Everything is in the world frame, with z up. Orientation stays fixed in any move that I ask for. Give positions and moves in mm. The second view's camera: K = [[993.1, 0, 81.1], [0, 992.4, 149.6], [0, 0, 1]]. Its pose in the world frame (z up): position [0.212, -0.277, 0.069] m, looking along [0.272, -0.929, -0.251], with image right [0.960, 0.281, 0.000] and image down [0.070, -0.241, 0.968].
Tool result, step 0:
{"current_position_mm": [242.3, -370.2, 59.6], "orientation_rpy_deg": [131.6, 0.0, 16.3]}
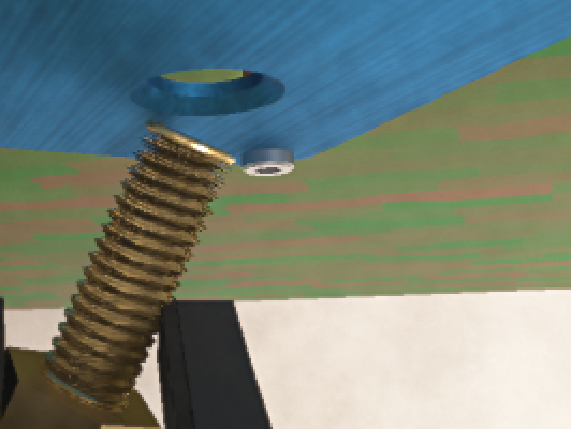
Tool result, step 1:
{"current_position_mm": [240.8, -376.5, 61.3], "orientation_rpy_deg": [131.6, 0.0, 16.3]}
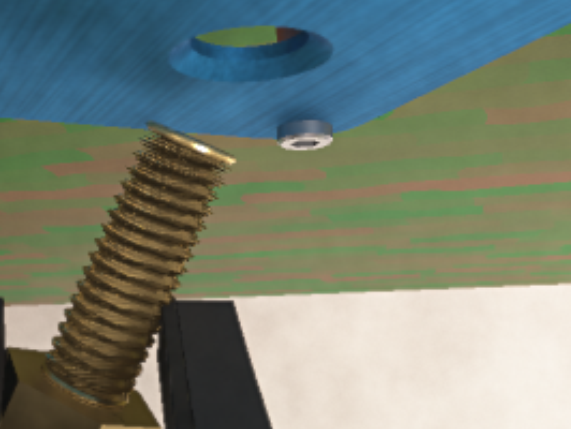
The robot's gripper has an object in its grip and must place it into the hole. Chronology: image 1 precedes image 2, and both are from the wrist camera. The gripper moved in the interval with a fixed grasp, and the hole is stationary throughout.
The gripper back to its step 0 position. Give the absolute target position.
[242.3, -370.2, 59.6]

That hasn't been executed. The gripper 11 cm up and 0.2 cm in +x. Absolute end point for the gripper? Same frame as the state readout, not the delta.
[242.8, -376.5, 171.3]
